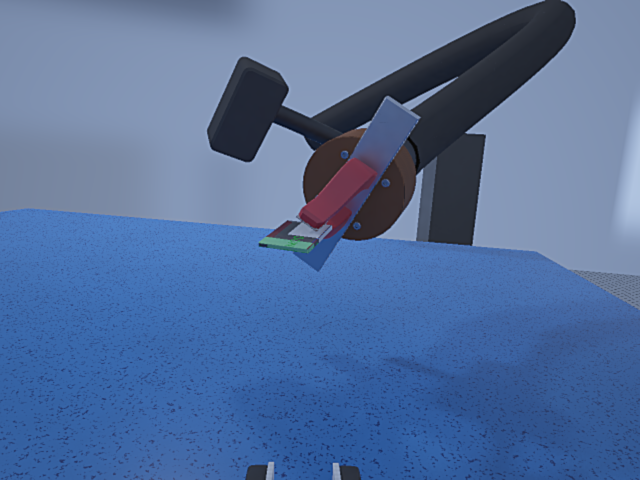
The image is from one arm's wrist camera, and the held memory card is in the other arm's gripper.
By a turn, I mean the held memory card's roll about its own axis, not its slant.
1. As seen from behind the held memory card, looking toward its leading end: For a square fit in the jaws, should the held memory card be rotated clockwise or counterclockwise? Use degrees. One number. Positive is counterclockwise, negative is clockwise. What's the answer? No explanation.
30.6
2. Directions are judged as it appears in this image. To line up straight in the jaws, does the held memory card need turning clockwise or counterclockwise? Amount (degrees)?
clockwise, 30.6°
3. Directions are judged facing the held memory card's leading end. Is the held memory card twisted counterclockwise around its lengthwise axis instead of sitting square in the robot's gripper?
yes
